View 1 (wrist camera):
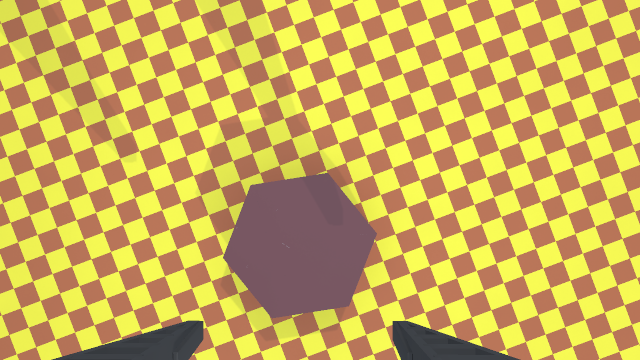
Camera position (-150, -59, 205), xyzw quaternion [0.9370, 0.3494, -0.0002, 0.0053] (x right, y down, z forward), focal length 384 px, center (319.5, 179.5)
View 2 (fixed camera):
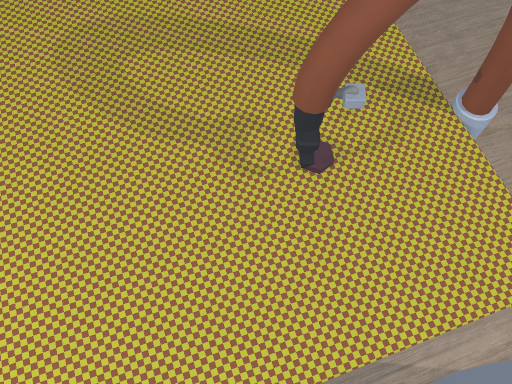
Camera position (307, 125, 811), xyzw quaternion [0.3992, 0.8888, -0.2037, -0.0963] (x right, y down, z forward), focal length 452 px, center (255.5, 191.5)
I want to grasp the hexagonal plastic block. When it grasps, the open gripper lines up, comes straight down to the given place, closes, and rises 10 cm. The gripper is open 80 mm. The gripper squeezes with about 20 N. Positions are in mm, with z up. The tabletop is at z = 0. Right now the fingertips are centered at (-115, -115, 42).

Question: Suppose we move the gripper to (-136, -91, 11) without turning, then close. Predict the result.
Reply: It's held firmly, and lifts cleanly.

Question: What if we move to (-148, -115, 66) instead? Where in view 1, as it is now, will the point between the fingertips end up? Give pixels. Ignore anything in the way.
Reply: (224, 296)

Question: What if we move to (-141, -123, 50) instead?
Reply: (236, 308)

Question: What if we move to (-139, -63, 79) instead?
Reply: (337, 206)

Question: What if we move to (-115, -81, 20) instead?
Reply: (347, 257)
